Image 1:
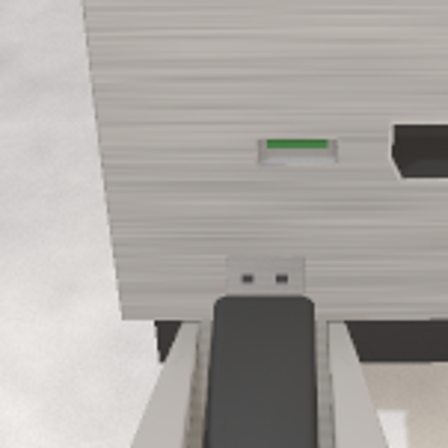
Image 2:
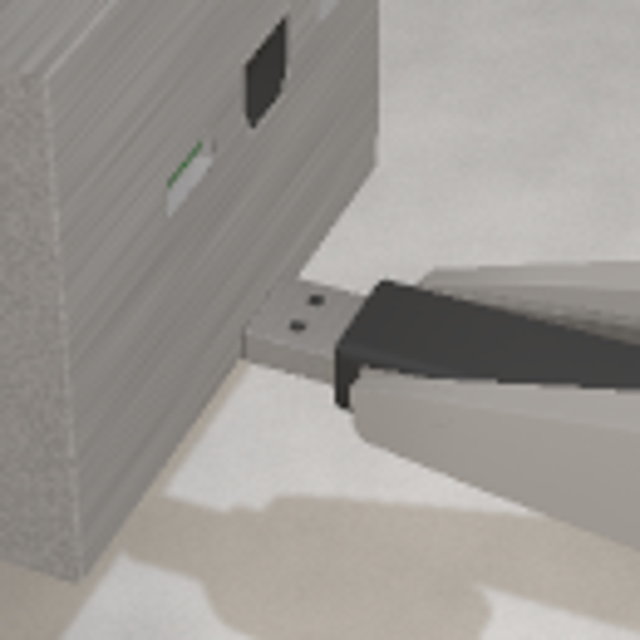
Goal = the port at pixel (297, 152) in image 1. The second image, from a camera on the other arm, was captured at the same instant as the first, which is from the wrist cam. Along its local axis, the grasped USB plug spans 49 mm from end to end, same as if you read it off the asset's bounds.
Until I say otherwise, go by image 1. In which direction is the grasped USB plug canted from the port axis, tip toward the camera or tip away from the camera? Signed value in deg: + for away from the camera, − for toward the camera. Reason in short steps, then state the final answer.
If it were straight, the grasped USB plug would be seen about 42° from end-on
It's seen about 42° from end-on
Its tail end leans 42 - 42 = 0°
=> 0
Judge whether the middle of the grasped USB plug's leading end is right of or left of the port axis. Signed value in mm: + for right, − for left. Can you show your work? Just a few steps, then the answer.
Tip at [265, 265], port at [297, 152]
Gap along the axis ≈ 11.3 mm
Pushed straight in, it lands at [266, 220]
Its miss has a component of 30.1 px left
Scale that way ≈ 6.12 px/mm
Offset = 30.1 / 6.12 = 4.9 mm
=> -4.9
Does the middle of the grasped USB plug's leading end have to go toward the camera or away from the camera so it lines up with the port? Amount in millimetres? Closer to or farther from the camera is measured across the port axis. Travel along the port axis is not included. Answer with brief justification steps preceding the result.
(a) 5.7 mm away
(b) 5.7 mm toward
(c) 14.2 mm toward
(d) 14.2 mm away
Image 1: tip at [265, 265], port at [297, 152]
Image 2: tip at [262, 316], port at [189, 173]
Let g be the gap along the axis, d the offset away from image 1's camera, and s the offset to the right in image 1
s ≈ -4.9 mm
In image 1 it looks 18.0 mm out along the axis: 0.58 g + 0.81 d + 0.02 s = 18.0
In image 2 it looks 12.3 mm out along the axis: 0.93 g + 0.22 d + 0.28 s = 12.3
Solving: g = 11.3 mm, d = 14.2 mm
=> c
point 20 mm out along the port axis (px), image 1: [298, 232]
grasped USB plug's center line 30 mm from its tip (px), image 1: [262, 407]
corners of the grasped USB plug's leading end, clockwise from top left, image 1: [227, 254], [303, 254], [303, 275], [228, 275]
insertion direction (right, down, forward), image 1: [0.00, -0.58, 0.81]
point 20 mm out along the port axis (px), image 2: [348, 213]
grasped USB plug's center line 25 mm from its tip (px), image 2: [463, 371]
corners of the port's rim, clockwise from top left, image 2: [212, 126], [213, 161], [167, 220], [165, 184]
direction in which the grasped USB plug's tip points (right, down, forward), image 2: [-0.91, -0.24, 0.35]
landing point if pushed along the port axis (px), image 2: [174, 293]
